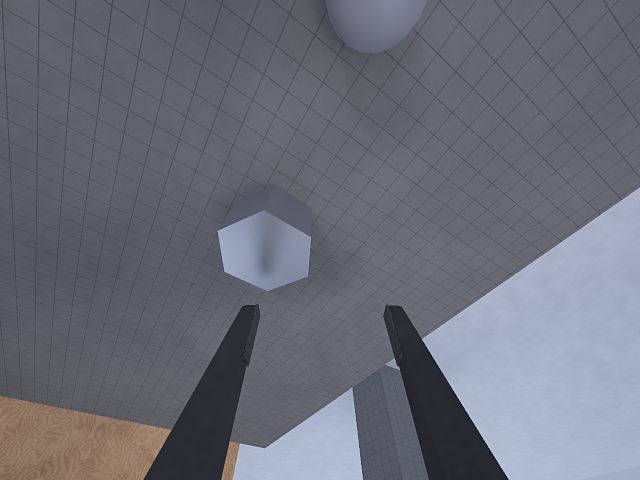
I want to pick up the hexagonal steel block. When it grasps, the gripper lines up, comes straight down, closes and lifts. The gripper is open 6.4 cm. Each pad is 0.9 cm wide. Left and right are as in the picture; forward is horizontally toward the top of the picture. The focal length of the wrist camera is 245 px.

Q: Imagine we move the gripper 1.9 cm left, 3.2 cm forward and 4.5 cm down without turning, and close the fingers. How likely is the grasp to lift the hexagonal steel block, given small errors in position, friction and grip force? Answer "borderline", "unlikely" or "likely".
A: borderline

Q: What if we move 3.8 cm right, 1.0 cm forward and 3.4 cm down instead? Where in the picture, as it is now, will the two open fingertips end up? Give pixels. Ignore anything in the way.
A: (331, 253) and (436, 254)

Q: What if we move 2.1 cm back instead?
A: (264, 334) and (378, 334)

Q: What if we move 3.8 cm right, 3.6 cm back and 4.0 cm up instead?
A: (337, 431) and (475, 430)

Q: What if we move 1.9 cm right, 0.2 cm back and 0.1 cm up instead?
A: (297, 314) and (421, 314)

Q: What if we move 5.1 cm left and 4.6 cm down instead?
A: (196, 255) and (292, 256)

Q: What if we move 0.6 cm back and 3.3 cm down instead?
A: (271, 274) and (370, 275)

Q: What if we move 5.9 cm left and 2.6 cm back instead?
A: (160, 342) and (274, 342)
